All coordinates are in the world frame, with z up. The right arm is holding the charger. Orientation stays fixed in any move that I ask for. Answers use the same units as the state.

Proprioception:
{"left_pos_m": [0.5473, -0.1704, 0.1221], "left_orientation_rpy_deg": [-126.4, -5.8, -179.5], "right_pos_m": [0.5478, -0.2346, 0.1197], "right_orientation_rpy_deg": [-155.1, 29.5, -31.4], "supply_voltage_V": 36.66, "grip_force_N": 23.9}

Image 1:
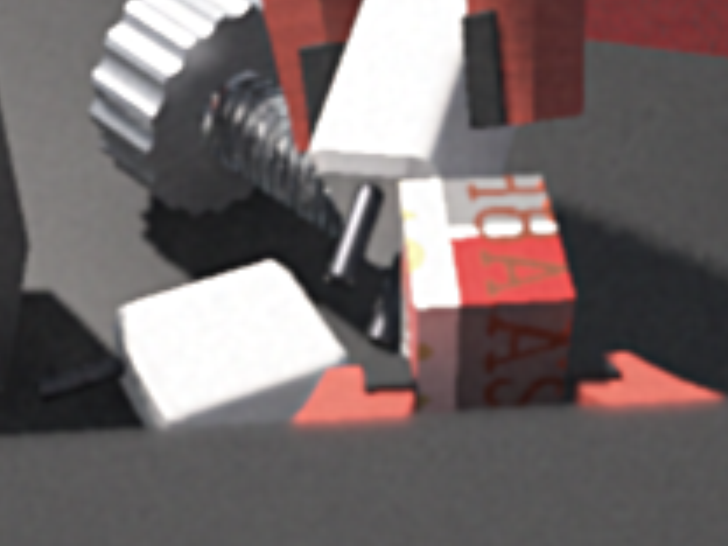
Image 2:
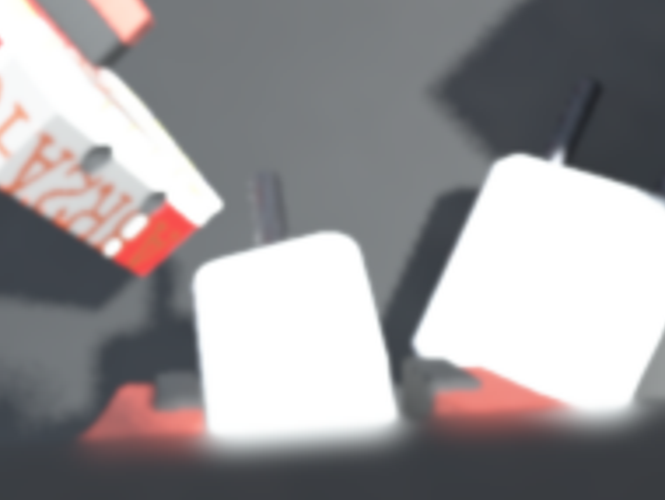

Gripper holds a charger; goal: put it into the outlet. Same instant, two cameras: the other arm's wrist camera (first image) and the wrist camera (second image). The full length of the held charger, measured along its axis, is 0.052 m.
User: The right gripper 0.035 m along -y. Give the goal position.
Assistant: [0.5478, -0.2696, 0.1197]
